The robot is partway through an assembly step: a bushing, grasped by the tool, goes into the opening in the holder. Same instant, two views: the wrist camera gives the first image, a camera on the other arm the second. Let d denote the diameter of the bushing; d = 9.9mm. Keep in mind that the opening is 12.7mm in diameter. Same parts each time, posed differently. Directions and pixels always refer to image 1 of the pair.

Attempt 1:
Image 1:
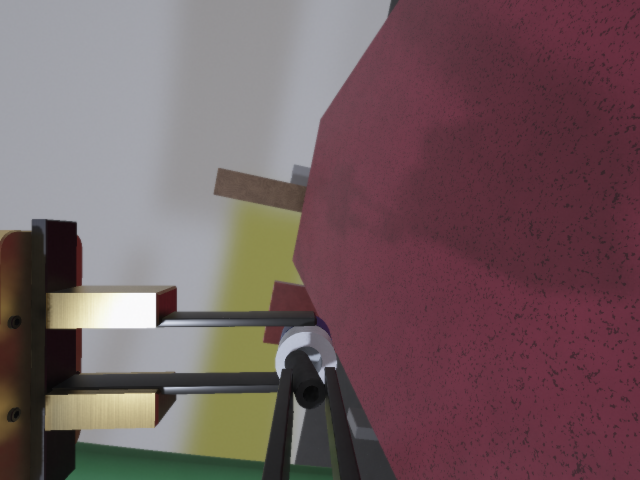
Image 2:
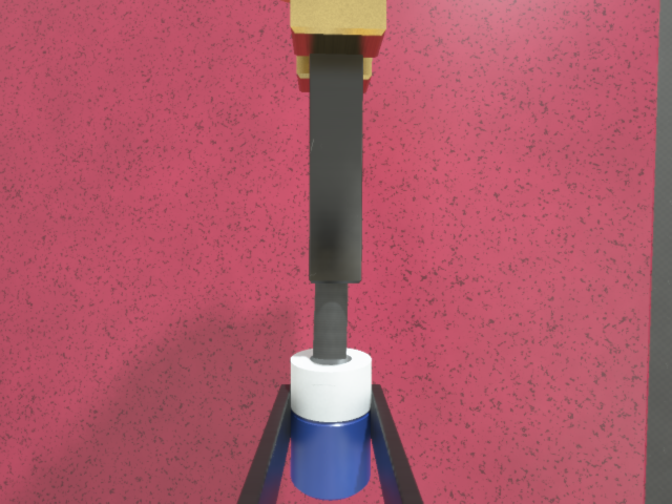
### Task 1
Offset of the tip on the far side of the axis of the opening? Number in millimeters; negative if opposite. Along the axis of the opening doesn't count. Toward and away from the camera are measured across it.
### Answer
-0.3

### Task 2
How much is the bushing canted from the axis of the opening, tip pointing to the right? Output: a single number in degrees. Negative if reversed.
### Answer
-11

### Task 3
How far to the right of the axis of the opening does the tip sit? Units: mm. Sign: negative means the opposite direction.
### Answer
-3.5

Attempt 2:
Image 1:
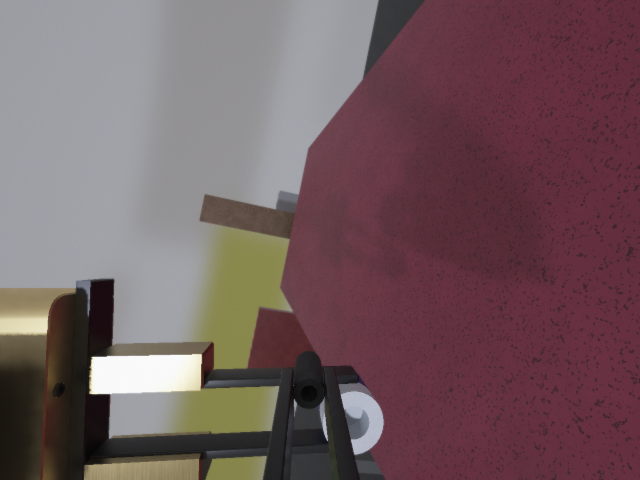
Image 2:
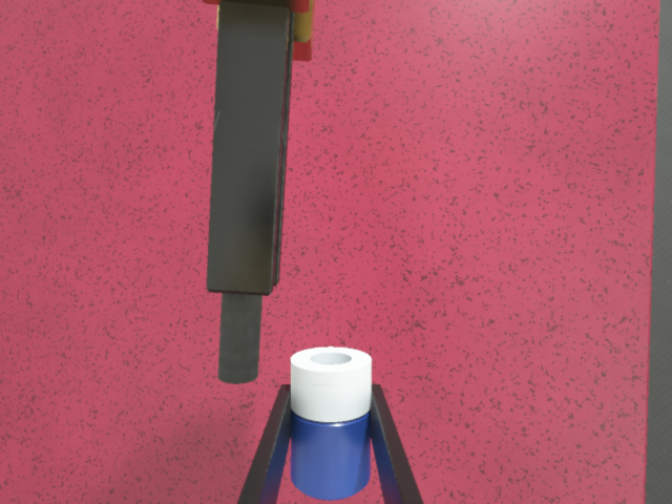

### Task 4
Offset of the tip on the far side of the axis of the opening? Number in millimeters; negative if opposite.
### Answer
-27.9

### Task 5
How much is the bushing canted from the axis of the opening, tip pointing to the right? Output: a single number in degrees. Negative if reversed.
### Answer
4

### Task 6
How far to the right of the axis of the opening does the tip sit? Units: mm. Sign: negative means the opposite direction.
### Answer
-9.3

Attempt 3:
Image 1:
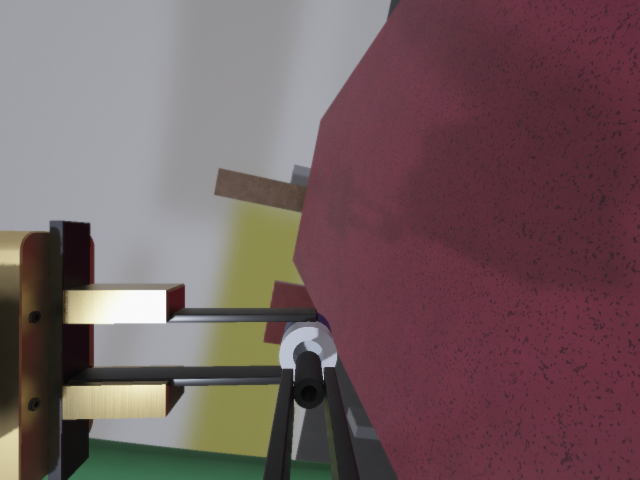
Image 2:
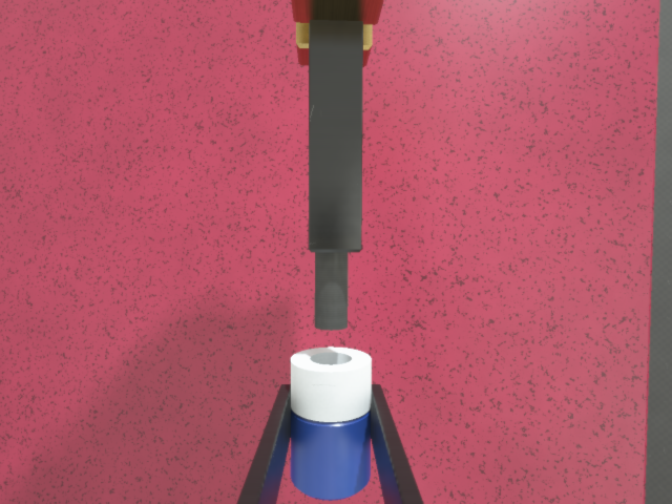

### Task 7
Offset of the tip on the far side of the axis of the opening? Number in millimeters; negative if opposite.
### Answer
0.0

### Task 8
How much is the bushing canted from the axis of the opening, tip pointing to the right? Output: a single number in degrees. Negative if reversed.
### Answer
0

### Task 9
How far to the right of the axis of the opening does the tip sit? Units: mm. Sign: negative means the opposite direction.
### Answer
0.0

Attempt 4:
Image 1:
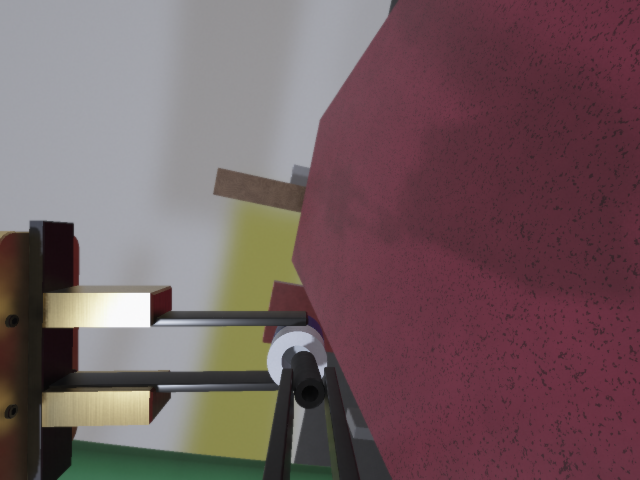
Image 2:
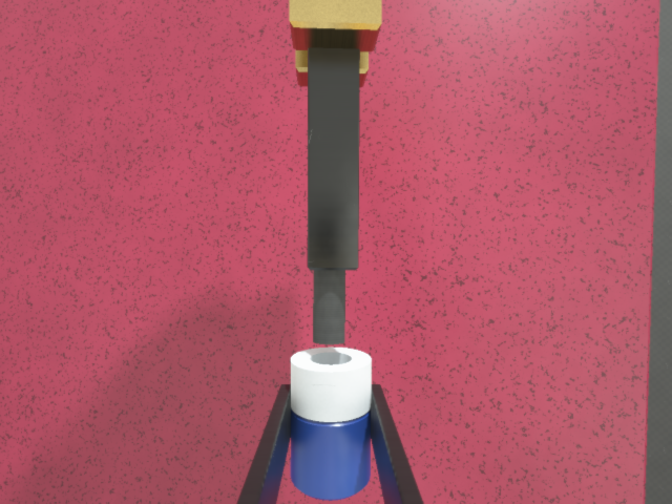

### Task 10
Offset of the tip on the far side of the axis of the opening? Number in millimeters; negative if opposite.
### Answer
-0.8

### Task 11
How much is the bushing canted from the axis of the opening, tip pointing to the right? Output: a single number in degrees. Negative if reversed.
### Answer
-5

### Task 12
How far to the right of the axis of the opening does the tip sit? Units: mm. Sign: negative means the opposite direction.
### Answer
2.5

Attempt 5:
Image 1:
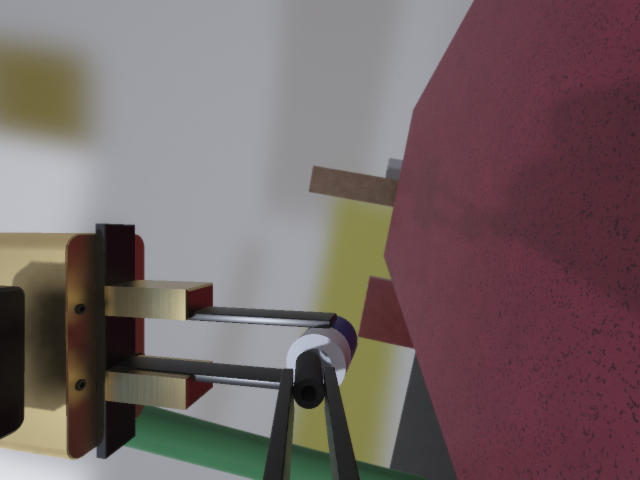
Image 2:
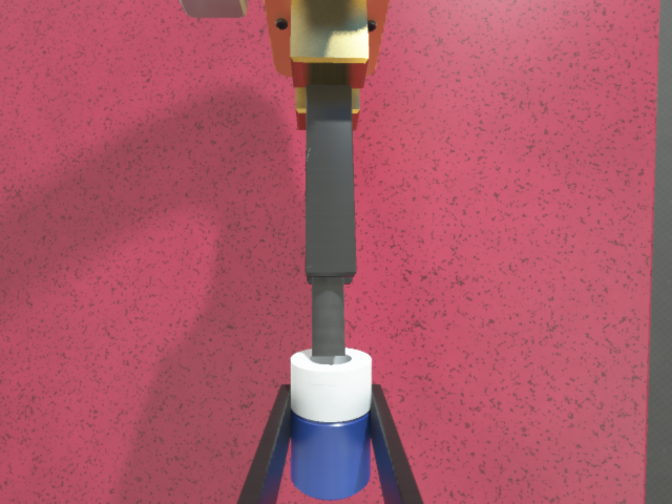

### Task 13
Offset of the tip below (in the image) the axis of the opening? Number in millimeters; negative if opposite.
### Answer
-0.8

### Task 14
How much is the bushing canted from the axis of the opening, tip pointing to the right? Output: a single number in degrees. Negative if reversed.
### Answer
-16

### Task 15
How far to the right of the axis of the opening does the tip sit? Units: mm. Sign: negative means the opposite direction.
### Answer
-2.5
